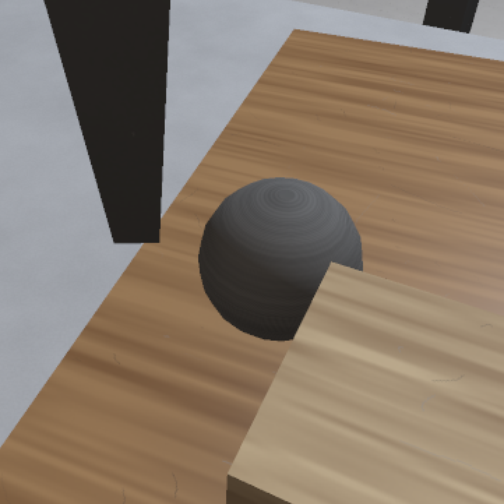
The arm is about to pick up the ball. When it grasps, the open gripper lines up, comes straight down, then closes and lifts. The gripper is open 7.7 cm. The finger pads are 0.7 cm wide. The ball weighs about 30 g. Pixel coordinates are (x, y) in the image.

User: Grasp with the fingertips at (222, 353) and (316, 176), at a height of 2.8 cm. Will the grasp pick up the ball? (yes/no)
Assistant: yes
